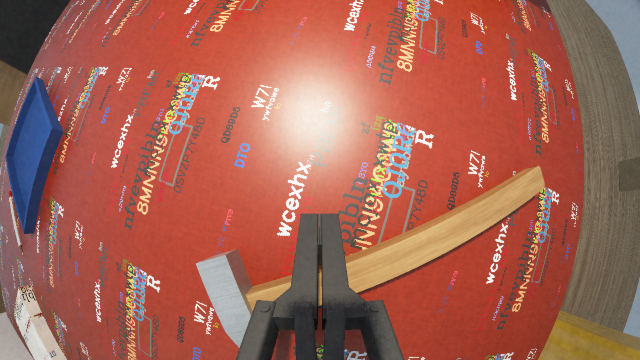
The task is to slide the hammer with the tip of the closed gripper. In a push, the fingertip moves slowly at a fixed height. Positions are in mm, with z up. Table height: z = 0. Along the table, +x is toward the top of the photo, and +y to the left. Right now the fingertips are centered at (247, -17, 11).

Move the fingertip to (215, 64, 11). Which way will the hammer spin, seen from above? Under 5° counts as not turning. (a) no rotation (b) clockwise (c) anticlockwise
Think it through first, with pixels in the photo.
The push goes from (319, 224) to (189, 269).
In the photo, it goes mostly left.
The center of mass is at (266, 298).
The push's line passes above the center of mass.
Pushing left, above the center of mass, turns it counterclockwise.
Answer: c

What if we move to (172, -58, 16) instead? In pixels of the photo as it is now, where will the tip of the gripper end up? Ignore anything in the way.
(387, 343)
